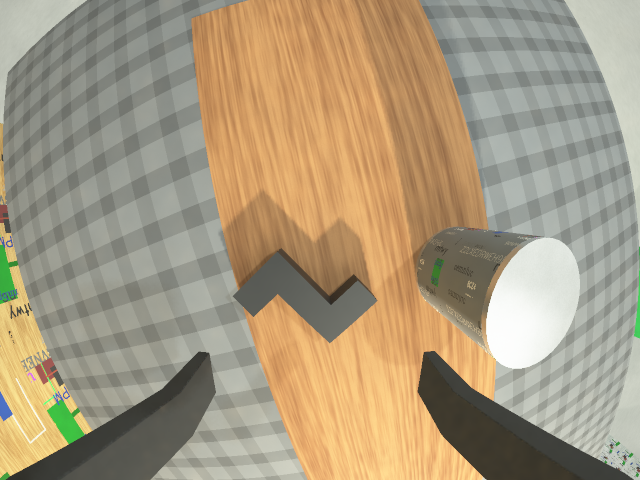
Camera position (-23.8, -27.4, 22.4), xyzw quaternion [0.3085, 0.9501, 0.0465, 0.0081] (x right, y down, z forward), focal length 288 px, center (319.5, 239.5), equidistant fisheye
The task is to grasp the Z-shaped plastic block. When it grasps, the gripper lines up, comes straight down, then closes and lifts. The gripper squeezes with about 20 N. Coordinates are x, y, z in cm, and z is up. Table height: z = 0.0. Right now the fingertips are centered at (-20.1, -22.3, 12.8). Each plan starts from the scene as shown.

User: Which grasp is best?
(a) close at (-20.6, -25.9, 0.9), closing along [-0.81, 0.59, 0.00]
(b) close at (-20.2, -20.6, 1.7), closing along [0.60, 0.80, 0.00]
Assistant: (b)

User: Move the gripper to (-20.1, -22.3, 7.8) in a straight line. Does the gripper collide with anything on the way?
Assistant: No

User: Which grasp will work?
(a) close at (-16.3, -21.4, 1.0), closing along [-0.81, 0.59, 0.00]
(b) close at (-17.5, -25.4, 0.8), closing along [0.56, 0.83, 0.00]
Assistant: (b)

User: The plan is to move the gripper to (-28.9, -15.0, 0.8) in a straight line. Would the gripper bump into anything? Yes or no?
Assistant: Yes

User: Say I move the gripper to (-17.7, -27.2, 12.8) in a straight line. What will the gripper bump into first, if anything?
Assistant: Nothing
